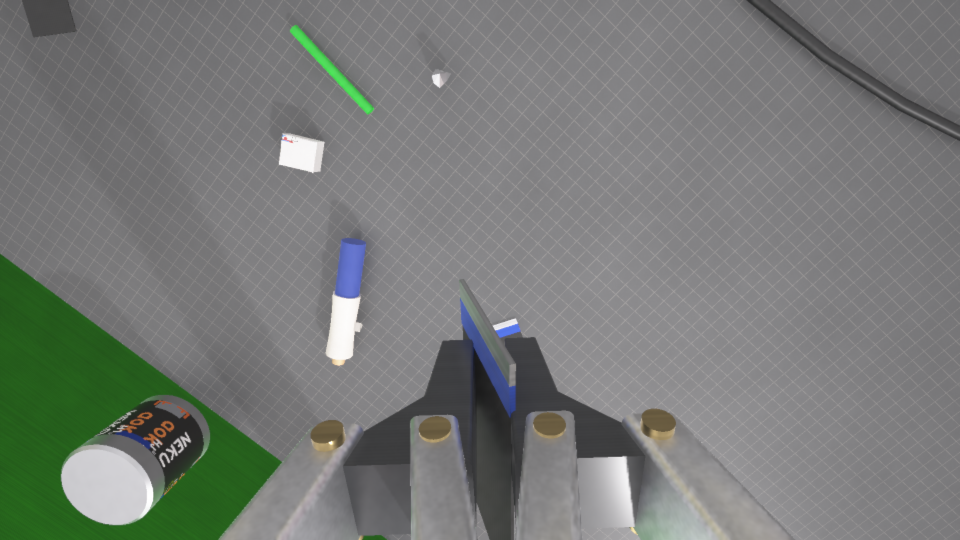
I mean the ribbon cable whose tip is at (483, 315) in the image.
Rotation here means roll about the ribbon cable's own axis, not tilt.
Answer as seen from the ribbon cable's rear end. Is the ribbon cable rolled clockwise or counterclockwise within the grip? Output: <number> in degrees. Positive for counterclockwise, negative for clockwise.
-16.6

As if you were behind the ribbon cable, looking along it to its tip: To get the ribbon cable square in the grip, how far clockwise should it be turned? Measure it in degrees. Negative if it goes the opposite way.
-16.6
